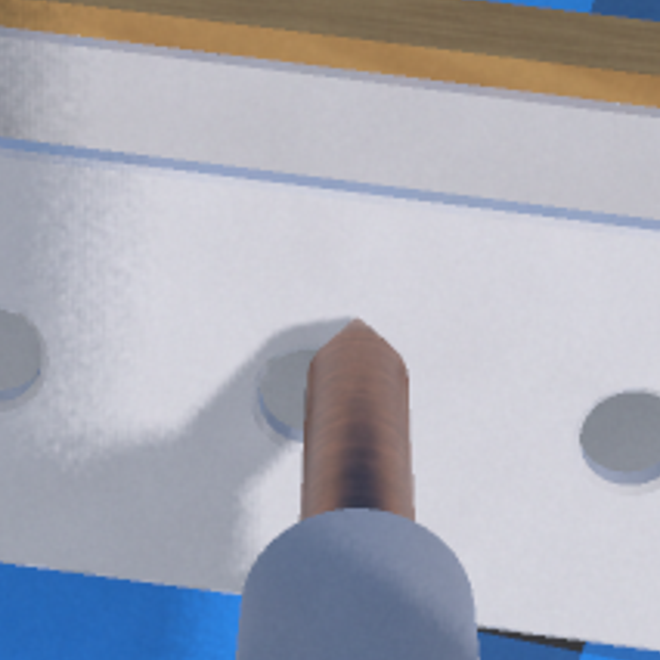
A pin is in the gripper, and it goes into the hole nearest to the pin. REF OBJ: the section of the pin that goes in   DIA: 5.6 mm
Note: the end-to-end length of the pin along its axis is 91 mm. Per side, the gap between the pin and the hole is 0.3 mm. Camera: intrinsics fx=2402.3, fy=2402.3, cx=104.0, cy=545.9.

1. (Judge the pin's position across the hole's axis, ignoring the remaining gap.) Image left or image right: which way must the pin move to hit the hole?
Image left
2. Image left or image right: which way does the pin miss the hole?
Image right
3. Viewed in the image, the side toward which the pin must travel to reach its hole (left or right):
Left
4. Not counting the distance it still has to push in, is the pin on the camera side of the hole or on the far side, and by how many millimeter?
On the camera side, 5.7 mm.
